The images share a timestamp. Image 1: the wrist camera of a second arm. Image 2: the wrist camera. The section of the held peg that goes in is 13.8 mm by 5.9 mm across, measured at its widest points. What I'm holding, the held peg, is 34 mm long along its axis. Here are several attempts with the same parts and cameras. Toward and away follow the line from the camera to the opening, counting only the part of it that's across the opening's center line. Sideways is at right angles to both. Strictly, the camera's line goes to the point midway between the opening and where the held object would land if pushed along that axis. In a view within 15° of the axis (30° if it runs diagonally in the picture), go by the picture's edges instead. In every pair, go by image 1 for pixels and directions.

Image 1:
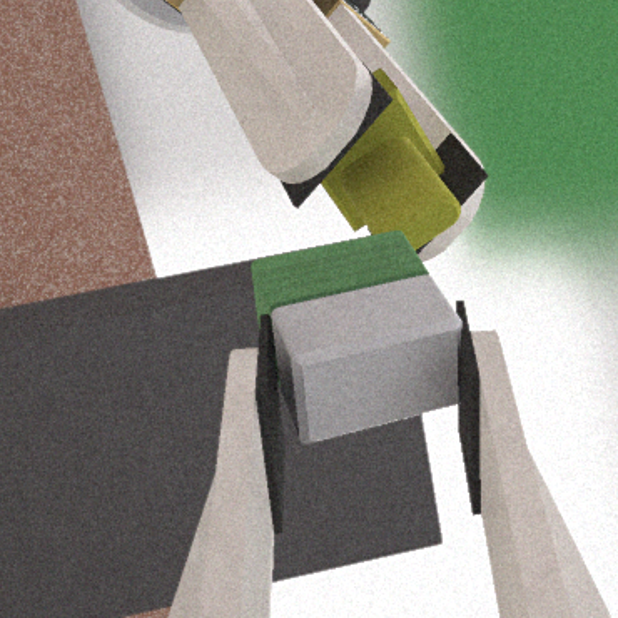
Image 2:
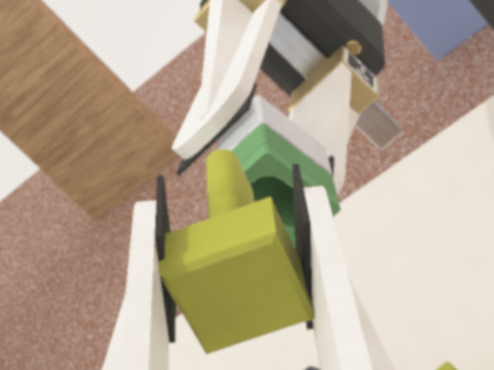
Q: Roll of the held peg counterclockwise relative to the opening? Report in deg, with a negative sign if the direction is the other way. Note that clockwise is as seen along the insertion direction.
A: -26.0

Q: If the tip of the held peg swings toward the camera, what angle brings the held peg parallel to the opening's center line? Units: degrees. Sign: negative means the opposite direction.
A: 0.0
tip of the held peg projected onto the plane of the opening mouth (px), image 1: (439, 254)

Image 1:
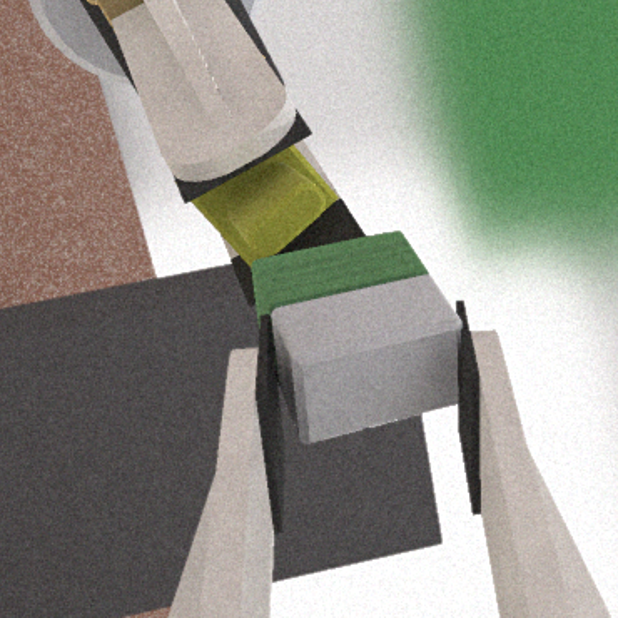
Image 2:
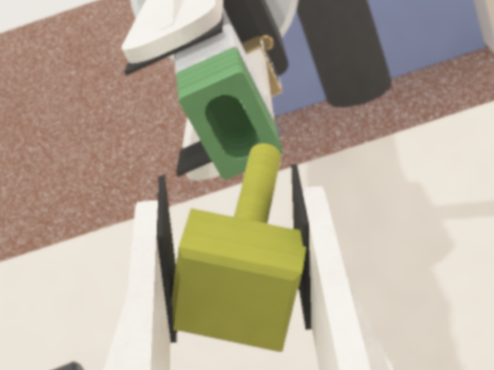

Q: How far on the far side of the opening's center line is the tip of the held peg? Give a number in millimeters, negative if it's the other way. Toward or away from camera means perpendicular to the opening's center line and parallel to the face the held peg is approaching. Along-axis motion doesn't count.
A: -4

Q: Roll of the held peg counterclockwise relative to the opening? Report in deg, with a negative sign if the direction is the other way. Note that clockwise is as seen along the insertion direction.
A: -31.1

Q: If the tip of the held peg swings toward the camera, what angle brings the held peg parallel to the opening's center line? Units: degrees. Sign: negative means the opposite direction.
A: -16.9
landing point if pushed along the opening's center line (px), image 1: (312, 269)

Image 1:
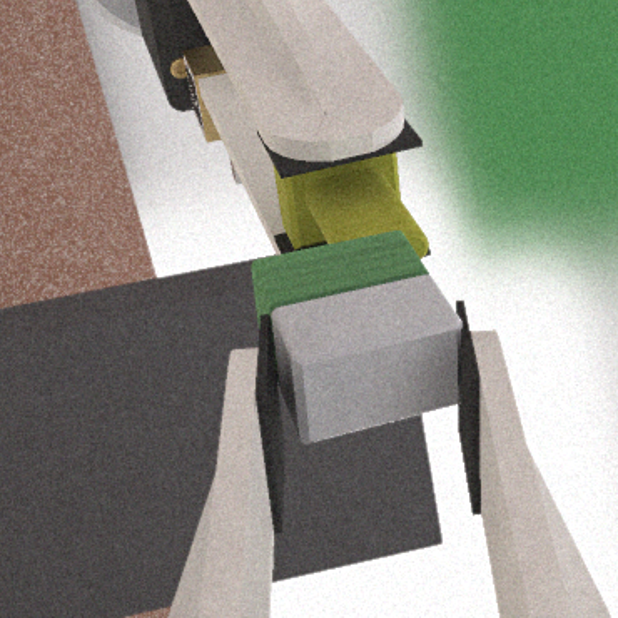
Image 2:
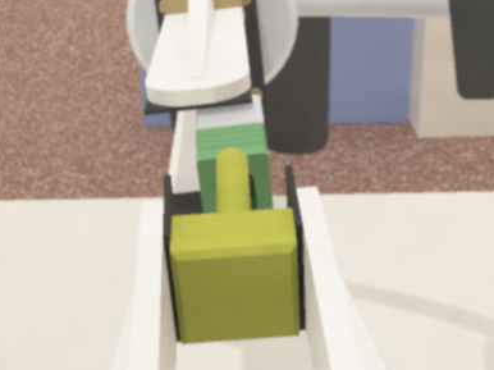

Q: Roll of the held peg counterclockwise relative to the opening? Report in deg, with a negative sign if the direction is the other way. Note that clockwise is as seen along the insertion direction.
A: -2.4

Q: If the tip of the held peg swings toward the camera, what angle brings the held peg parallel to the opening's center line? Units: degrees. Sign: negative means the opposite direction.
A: -1.2
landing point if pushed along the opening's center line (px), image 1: (397, 272)

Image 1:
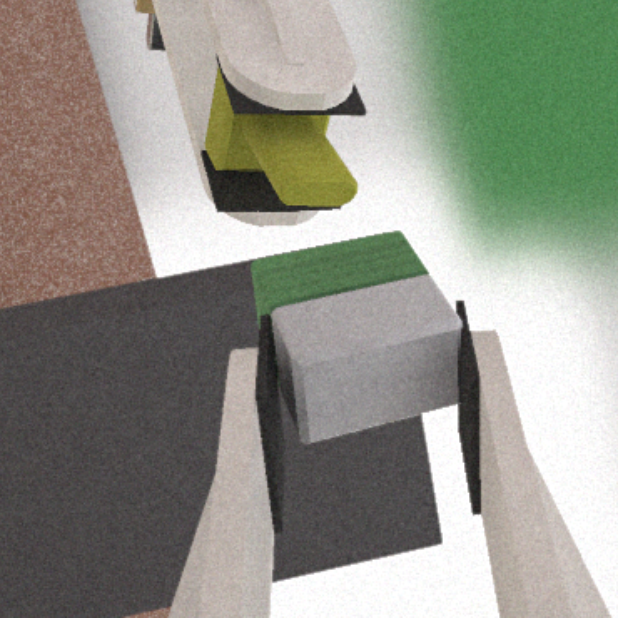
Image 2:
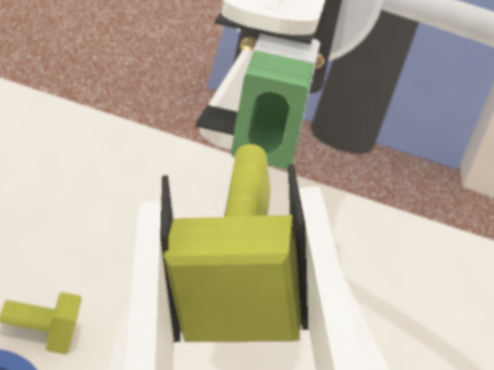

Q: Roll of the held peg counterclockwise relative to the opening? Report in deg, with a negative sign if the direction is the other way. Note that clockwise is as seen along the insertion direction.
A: 15.2

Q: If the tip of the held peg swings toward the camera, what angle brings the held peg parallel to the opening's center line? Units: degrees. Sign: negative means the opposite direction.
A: 5.5
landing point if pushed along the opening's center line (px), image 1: (368, 276)

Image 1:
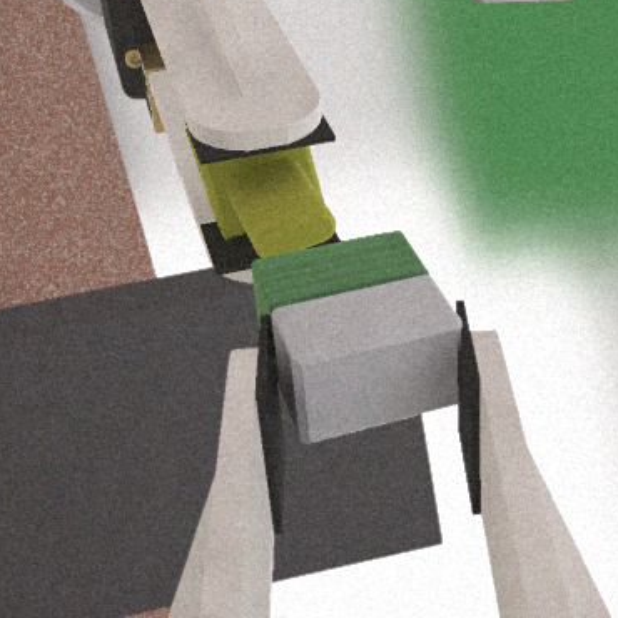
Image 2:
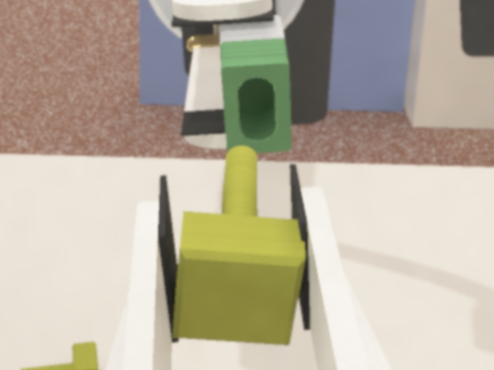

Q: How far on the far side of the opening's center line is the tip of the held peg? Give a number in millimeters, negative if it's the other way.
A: 4

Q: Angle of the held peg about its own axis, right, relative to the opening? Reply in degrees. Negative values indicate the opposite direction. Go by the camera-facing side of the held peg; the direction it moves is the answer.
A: -8.8

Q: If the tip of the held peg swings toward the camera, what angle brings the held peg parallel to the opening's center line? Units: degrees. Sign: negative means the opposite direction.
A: -2.1
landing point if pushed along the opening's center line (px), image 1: (334, 311)
